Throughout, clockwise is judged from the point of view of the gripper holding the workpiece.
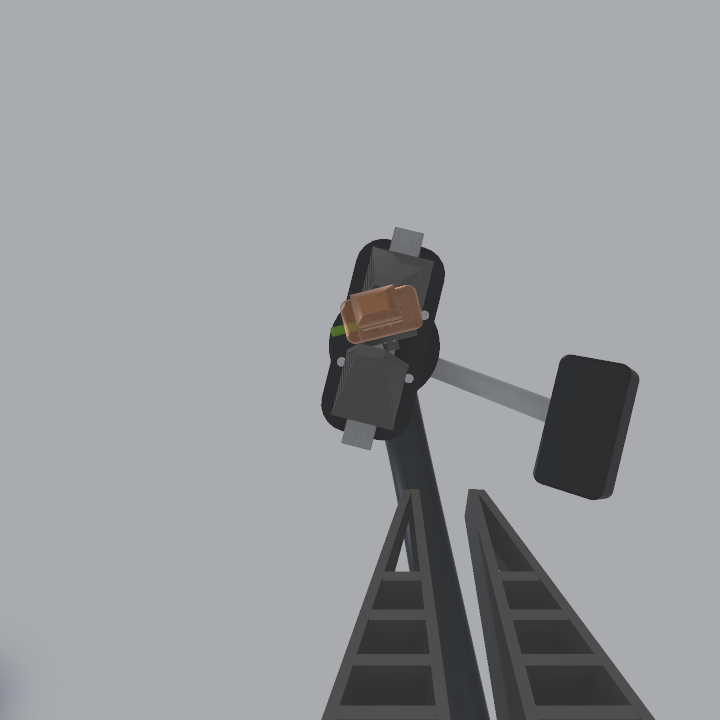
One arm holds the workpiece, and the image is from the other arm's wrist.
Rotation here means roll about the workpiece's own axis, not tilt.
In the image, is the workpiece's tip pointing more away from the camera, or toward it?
toward
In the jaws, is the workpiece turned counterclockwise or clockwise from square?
clockwise
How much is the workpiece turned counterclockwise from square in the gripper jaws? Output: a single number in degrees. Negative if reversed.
-27
